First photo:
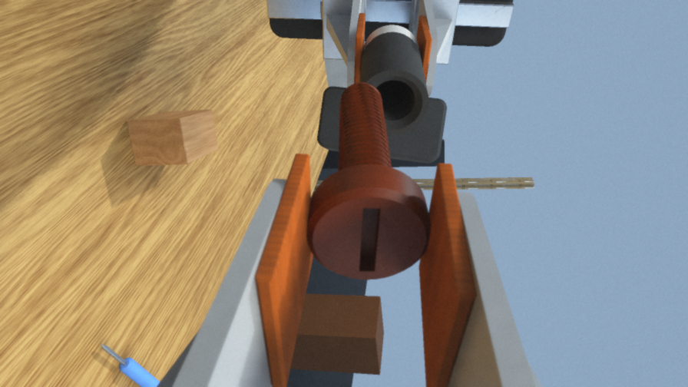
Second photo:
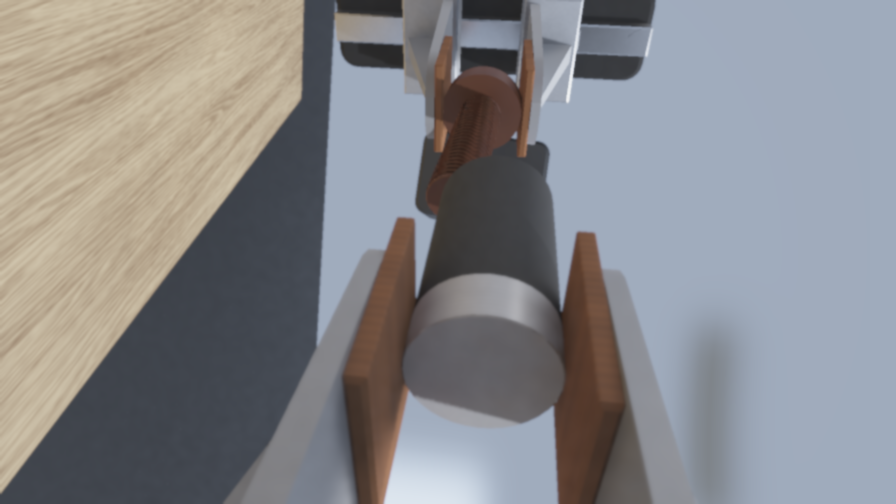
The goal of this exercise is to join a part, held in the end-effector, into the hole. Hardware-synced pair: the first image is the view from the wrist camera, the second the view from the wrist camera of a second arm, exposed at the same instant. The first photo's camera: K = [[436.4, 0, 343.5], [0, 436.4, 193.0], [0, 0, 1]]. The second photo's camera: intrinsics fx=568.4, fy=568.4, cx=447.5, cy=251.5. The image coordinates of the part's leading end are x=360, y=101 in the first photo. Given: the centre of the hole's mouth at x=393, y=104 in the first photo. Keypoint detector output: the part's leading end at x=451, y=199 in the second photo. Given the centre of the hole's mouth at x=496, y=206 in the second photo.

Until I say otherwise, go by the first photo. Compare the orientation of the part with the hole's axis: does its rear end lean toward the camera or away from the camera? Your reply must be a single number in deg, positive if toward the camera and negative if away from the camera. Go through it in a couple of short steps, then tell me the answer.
Leading end at x=360, y=101
30 mm back along its center line: x=365, y=174
If it were straight, that would be at x=354, y=173
The difference has a component of 0.6 px away from the camera
At about 4.52 px/mm, that's 0.6 / 4.52 = 0.1 mm
Its rear end leans asin(0.1 / 30) = 0° that way
So: 0

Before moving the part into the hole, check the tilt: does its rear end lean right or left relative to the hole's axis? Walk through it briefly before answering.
Leading end at x=360, y=101
30 mm back along its center line: x=365, y=174
If it were straight, that would be at x=354, y=173
The difference has a component of 10.6 px right
At about 5.5 px/mm, that's 10.6 / 5.5 = 1.9 mm
Its rear end leans asin(1.9 / 30) = 4° that way, so its leading end points left
So: right

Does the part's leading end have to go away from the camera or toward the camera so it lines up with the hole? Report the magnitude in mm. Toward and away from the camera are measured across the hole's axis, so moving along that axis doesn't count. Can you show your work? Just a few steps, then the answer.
Leading end at x=360, y=101, hole at x=393, y=104
Gap along the axis ≈ 8.6 mm
Pushed straight in, it lands at x=362, y=86
Its miss has a component of 17.9 px toward the camera
Scale that way ≈ 3.66 px/mm
Offset = 17.9 / 3.66 = 4.9 mm
So: away, 4.9 mm

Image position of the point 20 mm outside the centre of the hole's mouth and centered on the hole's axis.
x=394, y=144

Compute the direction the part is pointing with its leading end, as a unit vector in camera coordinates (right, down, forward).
[0.00, -0.61, 0.79]

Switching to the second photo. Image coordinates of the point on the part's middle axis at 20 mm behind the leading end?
x=467, y=151

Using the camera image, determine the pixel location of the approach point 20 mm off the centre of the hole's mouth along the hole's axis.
x=501, y=152

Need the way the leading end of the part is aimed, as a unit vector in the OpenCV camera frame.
[-0.18, 0.57, -0.80]

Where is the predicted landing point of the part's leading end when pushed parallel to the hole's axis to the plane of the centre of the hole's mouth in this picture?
x=446, y=225
